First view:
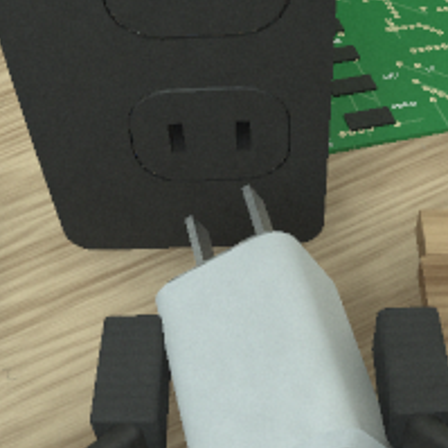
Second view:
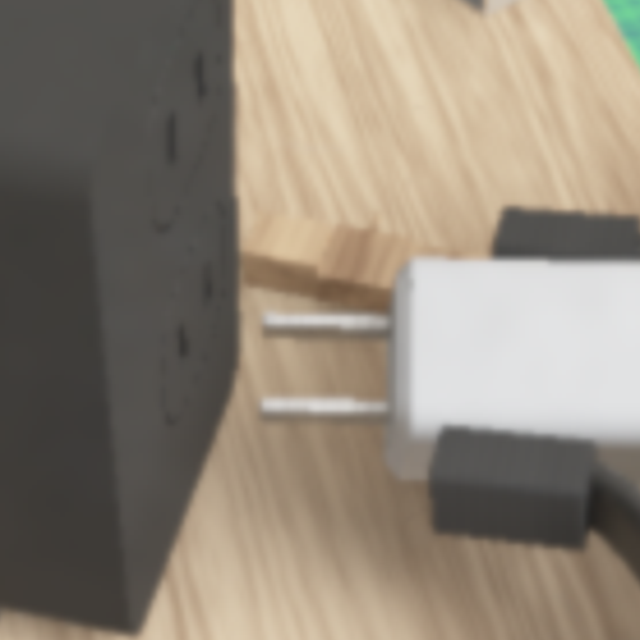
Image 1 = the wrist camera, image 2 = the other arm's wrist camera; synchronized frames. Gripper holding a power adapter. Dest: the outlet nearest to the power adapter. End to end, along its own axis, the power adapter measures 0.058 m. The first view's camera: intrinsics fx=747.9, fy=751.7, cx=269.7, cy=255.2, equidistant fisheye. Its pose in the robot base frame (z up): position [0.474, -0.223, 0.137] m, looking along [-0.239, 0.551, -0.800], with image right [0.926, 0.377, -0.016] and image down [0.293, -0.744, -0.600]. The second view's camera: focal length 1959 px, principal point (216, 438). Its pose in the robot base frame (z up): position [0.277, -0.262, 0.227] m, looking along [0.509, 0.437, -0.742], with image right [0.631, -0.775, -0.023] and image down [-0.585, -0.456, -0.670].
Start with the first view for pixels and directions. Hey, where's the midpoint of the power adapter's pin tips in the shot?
(223, 208)
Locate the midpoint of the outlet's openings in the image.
(209, 137)
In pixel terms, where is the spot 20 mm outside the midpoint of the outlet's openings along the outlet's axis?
(206, 218)
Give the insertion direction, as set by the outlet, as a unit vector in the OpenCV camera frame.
[-0.02, -0.80, 0.60]
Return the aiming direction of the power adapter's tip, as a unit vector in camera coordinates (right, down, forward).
[-0.26, -0.78, 0.57]
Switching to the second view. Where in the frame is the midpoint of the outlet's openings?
(195, 313)
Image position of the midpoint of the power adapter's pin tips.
(260, 368)
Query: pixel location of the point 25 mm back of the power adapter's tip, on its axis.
(437, 372)
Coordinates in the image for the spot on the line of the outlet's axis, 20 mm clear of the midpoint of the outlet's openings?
(336, 339)
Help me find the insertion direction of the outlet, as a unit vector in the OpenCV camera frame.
[-0.96, -0.18, 0.20]
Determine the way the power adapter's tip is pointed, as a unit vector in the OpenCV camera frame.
[-1.00, -0.03, 0.03]
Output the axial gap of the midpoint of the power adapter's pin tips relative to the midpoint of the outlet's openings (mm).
9 mm
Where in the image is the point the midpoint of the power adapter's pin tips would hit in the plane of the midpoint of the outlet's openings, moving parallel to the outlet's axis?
(201, 357)
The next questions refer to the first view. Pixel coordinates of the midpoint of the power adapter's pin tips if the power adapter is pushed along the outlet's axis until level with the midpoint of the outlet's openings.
(224, 175)
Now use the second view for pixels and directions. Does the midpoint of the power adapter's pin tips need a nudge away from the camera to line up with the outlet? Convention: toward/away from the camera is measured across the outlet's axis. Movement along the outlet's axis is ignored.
no
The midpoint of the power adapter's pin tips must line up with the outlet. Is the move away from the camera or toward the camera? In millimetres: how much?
toward, 9 mm
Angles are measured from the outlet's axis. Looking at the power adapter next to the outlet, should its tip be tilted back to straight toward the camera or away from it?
Its tip should be tilted back away from the camera.
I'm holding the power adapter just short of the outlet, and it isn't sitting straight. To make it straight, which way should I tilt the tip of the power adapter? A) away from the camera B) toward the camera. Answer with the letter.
A
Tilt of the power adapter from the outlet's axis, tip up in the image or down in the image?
down
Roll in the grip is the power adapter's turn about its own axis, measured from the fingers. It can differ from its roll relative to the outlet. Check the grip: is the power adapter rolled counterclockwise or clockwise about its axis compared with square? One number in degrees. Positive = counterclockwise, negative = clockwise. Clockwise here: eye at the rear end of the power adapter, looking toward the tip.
25
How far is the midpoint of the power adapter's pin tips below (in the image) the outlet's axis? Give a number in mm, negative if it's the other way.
6
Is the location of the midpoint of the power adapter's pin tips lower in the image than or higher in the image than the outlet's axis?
lower
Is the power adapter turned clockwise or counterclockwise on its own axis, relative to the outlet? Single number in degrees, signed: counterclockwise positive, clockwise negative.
25
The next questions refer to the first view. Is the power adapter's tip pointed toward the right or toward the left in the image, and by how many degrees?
Toward the left, 13°
